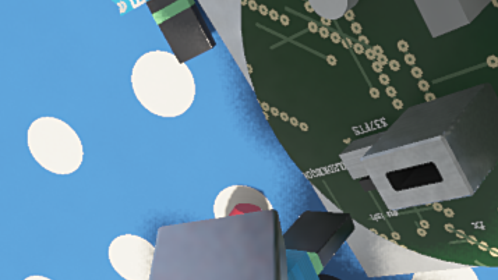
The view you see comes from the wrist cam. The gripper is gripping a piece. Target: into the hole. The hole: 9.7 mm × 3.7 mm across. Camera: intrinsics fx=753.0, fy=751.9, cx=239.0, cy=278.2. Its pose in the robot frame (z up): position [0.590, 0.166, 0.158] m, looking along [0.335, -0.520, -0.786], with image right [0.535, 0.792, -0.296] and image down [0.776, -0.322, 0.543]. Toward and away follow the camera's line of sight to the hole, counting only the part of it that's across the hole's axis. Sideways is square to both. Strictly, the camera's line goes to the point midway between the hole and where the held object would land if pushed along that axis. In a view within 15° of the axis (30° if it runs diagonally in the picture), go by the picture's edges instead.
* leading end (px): [330, 219]
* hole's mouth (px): [413, 177]
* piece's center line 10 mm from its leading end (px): [294, 260]
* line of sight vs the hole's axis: 46°
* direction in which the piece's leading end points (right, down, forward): [0.58, -0.65, 0.49]

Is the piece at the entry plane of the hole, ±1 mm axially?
no
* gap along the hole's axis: 11.1 mm
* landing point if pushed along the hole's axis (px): [366, 178]

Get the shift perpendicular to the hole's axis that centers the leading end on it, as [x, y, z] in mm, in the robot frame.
[1.6, 7.9, 3.6]

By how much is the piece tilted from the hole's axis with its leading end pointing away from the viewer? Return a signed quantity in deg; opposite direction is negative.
-1

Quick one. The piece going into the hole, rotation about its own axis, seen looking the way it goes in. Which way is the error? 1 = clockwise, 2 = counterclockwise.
1

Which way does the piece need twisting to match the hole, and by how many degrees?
Counterclockwise, 14°

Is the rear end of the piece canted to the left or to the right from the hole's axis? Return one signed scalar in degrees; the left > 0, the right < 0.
-1

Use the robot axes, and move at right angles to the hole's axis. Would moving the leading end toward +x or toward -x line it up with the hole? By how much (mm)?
1.6 mm +x

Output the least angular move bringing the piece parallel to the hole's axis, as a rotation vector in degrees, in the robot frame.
[0, -1, -1]

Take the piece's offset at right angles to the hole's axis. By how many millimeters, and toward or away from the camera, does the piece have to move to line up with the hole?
7.0 mm toward the camera.

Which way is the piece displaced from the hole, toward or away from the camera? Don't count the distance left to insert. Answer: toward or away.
away
